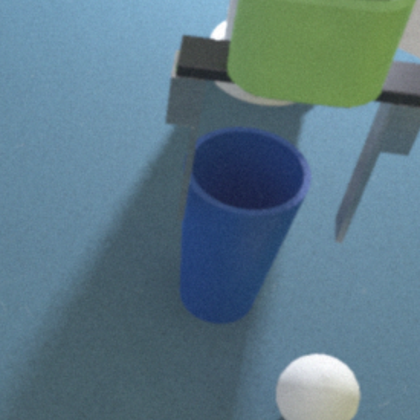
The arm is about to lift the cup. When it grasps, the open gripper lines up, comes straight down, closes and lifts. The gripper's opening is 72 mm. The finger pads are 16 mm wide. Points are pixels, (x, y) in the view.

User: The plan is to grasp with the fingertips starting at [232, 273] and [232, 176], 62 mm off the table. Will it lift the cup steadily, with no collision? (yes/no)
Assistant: yes
